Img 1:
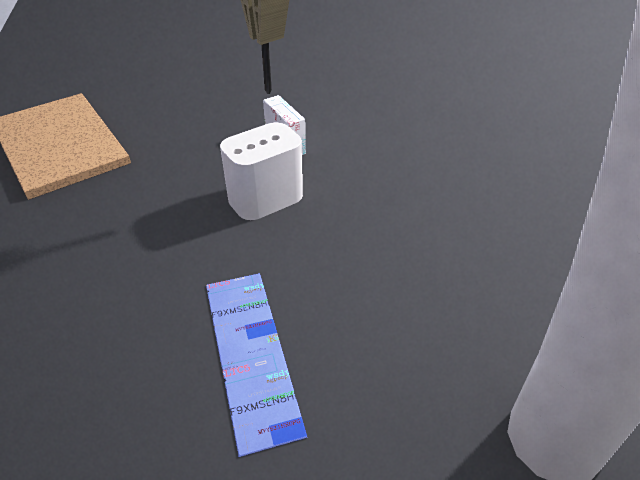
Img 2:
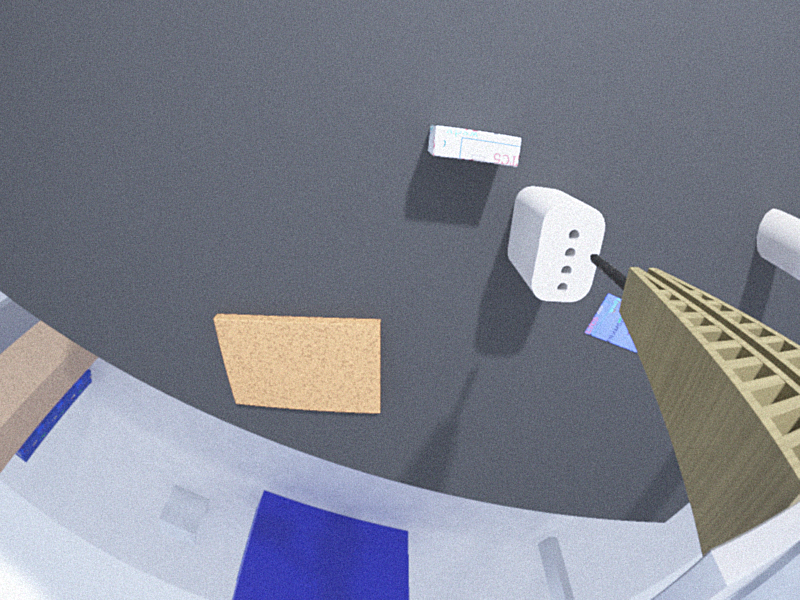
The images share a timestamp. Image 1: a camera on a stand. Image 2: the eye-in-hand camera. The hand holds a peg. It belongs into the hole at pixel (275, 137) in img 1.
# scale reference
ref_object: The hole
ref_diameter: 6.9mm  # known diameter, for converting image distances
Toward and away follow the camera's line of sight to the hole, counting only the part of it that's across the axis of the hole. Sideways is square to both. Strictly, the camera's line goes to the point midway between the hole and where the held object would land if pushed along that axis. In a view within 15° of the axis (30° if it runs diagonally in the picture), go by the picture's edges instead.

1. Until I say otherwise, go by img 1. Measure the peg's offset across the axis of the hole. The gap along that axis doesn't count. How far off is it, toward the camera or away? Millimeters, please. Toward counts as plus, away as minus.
-5.4 mm
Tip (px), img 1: (268, 93)
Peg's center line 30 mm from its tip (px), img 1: (265, 52)
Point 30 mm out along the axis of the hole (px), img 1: (272, 101)
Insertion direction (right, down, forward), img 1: [0.00, 0.71, 0.70]
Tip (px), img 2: (592, 256)
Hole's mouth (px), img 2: (574, 235)
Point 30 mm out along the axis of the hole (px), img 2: (599, 255)
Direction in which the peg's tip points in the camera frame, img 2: [0.00, -0.45, 0.89]
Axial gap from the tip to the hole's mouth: 33.5 mm
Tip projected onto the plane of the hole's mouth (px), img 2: (564, 234)
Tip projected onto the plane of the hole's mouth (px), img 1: (271, 133)
